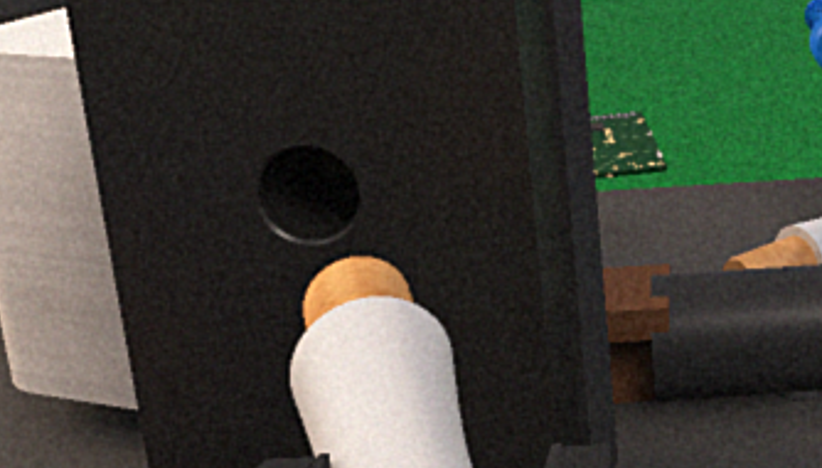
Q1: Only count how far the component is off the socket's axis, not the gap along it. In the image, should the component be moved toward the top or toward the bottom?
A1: Top

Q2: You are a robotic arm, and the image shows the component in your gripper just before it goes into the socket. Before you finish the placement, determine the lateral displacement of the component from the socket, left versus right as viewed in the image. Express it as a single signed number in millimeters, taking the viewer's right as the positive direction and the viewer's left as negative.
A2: +13 mm

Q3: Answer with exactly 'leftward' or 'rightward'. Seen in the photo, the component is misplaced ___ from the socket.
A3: rightward

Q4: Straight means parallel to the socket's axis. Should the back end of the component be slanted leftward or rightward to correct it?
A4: It should be slanted leftward.

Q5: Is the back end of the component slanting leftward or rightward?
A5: It slants rightward.
